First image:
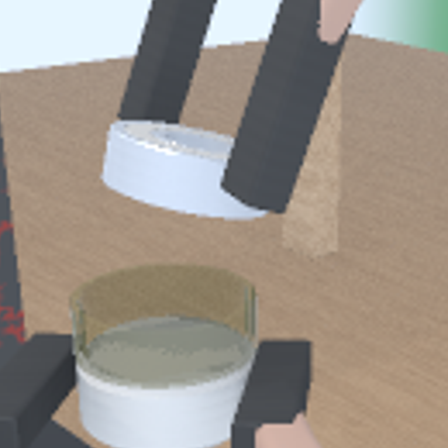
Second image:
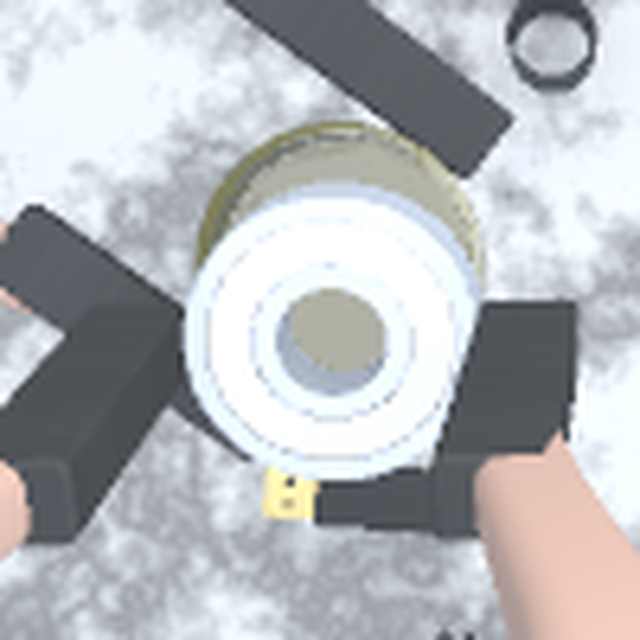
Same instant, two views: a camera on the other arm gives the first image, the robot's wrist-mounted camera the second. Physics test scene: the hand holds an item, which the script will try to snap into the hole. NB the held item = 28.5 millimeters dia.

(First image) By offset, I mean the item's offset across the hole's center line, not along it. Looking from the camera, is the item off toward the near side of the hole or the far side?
Far side
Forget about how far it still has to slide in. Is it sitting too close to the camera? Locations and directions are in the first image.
No
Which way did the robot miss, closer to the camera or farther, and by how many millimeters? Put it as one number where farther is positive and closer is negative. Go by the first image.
+4.4 mm
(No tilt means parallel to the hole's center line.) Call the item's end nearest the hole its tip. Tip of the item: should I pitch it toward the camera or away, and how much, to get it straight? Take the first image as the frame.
Away, 4°
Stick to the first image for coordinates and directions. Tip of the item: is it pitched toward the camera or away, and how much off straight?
Toward, 4°
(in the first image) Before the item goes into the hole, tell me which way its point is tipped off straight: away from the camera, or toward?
Toward
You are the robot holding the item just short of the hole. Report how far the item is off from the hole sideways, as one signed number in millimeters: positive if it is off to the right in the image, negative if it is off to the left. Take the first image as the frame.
+4.6 mm
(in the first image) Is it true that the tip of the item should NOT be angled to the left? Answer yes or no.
yes
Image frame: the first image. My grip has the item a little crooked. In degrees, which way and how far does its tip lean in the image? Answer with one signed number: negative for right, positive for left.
12°
